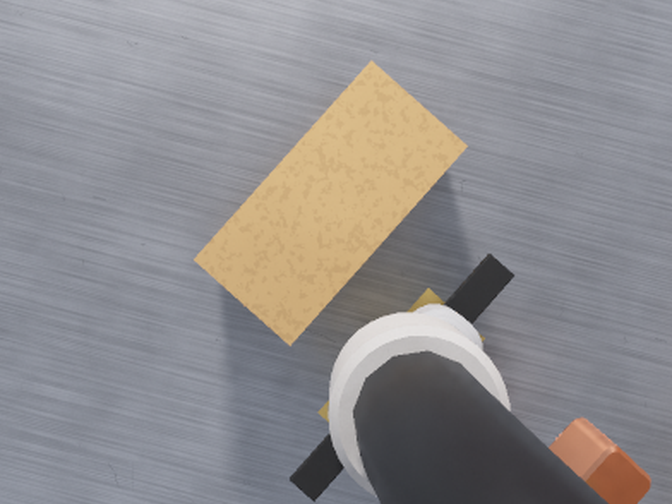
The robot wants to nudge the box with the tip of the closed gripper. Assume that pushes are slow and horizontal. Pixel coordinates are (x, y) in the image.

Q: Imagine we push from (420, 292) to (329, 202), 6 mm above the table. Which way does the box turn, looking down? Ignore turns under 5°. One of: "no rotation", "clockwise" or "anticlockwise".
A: no rotation
